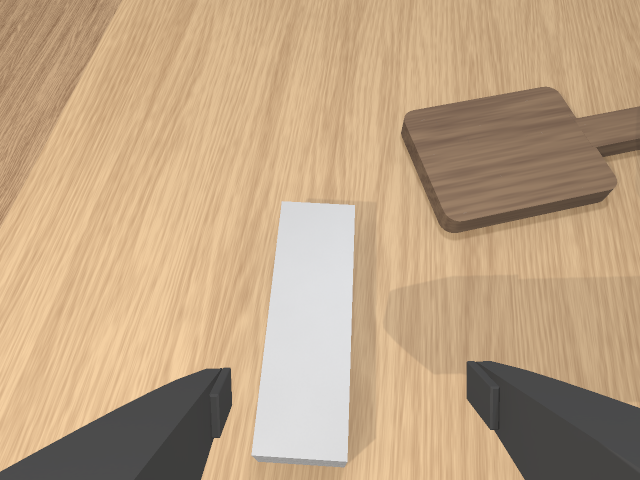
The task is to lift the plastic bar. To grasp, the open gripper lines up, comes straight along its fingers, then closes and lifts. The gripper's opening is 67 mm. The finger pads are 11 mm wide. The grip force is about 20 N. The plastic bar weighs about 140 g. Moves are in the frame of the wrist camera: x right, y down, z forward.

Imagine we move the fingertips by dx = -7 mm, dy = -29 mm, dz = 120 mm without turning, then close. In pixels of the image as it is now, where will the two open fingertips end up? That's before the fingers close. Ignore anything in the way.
(259, 263) and (385, 260)

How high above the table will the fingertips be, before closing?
29 mm

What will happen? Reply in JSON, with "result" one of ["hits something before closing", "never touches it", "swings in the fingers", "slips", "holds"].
{"result": "holds"}
